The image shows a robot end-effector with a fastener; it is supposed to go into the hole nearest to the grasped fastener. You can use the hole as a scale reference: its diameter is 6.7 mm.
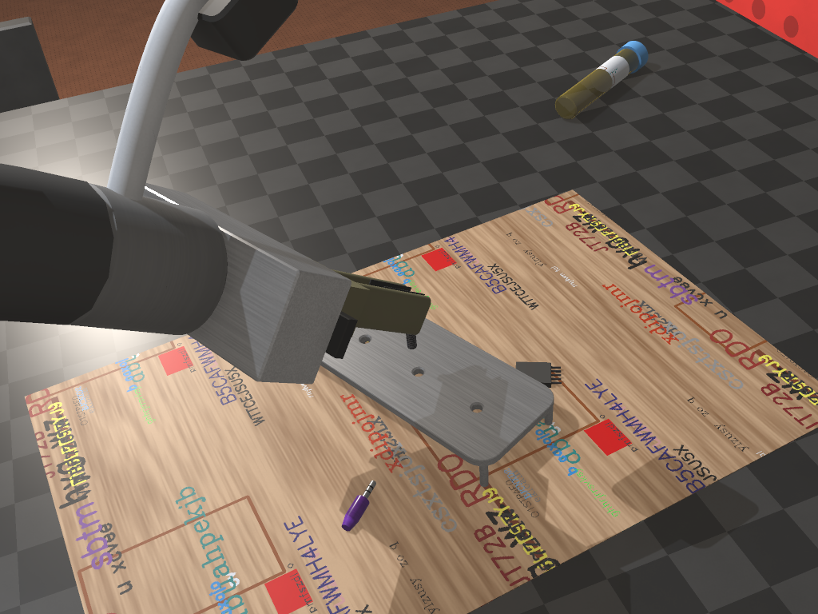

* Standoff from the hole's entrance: 26.2 mm
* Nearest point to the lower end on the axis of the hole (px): (415, 340)

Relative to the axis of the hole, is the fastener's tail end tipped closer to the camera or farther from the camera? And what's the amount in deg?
3° closer
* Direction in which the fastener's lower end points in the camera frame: [0.08, 0.72, 0.69]
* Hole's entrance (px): (418, 371)
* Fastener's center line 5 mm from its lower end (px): (411, 340)
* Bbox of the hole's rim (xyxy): [413, 367, 423, 375]

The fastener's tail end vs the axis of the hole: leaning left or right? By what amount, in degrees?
1° left
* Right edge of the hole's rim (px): (423, 371)
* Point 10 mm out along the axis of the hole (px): (417, 360)
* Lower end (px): (412, 346)

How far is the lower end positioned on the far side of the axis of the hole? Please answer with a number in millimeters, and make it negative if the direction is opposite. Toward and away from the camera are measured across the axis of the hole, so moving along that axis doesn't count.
-4.6

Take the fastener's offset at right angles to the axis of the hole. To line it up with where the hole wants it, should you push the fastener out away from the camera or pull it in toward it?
Push out
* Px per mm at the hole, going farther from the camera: 1.1
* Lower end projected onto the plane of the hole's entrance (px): (415, 377)
